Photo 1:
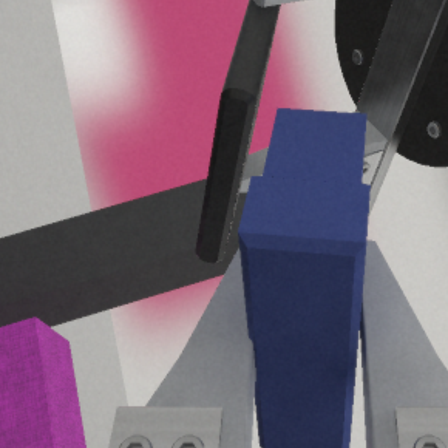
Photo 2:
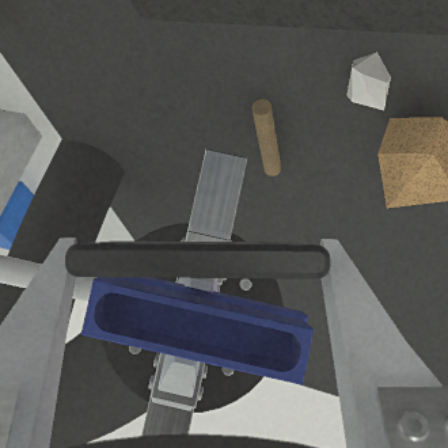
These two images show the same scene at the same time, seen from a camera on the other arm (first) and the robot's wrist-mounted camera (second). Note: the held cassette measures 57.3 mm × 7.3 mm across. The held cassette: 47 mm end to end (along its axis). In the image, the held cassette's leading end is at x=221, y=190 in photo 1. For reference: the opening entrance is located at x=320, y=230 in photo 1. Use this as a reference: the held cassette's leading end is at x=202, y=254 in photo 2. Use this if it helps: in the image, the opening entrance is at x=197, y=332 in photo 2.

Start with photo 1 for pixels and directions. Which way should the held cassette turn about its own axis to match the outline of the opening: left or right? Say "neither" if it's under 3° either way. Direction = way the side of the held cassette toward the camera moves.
left

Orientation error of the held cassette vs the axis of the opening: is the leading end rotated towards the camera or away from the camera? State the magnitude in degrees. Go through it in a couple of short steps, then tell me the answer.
Leading end at x=221, y=190
30 mm back along its center line: x=243, y=104
If it were straight, that would be at x=243, y=107
The difference has a component of 3.1 px towards the camera
At about 3.1 px/mm, that's 3.1 / 3.1 = 1.0 mm
Its rear end leans asin(1.0 / 30) = 2° that way, so its leading end points away from the camera
Final answer: away, 2°
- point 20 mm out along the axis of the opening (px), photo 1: x=328, y=168
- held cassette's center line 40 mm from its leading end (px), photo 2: x=197, y=260
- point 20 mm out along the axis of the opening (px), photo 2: x=197, y=344
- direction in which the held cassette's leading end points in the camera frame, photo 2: [0.05, 0.07, 1.00]
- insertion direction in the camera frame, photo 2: [0.01, 0.06, 1.00]
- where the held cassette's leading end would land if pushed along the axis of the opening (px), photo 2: x=202, y=253
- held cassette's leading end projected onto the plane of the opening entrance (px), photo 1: x=215, y=211

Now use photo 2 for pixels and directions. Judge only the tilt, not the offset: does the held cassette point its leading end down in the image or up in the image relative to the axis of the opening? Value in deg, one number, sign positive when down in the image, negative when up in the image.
0

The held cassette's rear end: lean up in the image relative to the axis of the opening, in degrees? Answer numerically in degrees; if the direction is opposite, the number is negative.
0
